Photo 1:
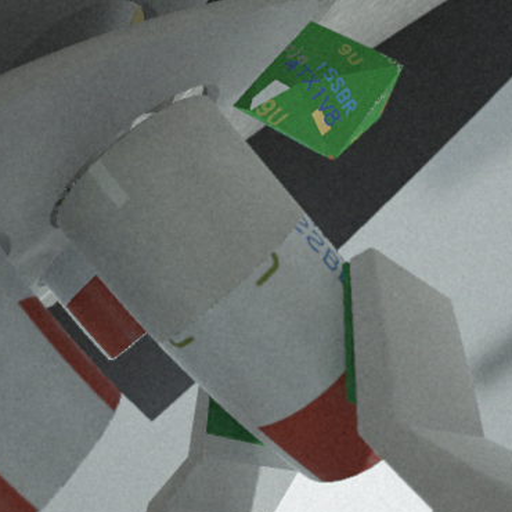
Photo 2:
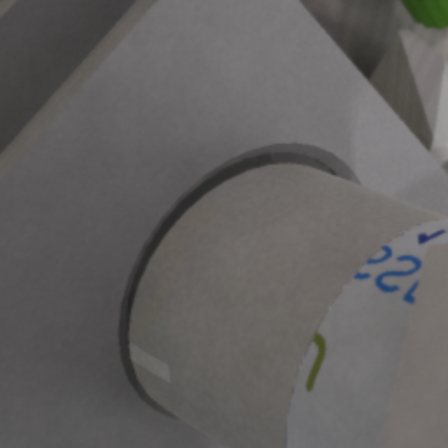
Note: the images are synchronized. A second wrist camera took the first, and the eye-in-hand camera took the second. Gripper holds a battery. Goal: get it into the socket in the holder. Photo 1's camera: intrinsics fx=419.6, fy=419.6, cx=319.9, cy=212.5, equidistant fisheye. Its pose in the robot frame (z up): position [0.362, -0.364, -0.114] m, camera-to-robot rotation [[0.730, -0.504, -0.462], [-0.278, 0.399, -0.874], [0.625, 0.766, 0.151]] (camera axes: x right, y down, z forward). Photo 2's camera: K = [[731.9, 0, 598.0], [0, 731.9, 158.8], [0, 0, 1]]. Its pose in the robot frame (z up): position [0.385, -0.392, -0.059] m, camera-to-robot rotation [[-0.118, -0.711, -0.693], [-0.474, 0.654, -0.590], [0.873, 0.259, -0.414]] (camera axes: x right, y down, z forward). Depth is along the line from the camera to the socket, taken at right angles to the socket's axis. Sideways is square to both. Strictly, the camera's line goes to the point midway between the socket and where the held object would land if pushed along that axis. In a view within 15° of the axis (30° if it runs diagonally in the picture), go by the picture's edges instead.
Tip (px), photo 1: (133, 161)
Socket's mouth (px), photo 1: (136, 158)
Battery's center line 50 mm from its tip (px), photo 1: (324, 376)
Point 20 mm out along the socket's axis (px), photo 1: (210, 249)
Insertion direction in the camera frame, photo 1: [-0.62, -0.77, -0.15]
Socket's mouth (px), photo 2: (266, 281)
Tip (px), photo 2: (260, 288)
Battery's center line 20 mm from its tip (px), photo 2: (378, 345)
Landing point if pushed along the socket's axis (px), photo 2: (259, 287)
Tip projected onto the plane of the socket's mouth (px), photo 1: (132, 159)

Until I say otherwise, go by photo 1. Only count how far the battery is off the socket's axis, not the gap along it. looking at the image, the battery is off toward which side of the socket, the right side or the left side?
the left side

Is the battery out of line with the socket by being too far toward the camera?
Yes

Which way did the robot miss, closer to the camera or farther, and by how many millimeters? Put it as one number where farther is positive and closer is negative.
-1.0 mm

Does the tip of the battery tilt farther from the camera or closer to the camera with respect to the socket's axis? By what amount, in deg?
Farther, 0.5 degrees
